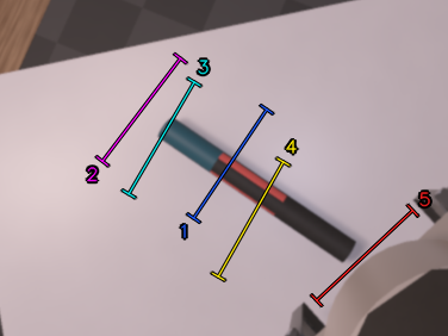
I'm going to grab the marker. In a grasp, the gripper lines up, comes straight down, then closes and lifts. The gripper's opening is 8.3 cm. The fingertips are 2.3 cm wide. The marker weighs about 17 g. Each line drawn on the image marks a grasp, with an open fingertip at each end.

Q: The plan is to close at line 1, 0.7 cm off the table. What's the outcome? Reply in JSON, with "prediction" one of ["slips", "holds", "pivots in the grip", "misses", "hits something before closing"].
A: {"prediction": "holds"}
